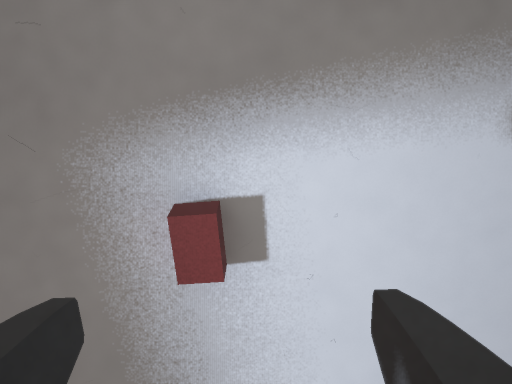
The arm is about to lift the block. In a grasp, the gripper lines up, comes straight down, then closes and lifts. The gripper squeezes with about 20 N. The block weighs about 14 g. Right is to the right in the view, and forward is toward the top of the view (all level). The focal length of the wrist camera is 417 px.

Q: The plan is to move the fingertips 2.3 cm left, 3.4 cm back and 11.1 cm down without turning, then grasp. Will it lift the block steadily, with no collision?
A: Yes.

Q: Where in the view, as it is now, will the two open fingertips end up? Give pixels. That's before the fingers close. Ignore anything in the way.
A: (133, 241) and (265, 237)

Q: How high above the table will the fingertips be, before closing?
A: 0.6 cm

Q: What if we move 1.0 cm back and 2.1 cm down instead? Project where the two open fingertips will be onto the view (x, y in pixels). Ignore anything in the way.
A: (115, 302) and (349, 296)

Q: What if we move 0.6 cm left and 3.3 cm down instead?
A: (103, 253) and (324, 247)

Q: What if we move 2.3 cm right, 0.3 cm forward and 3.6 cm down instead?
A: (198, 240) and (417, 233)
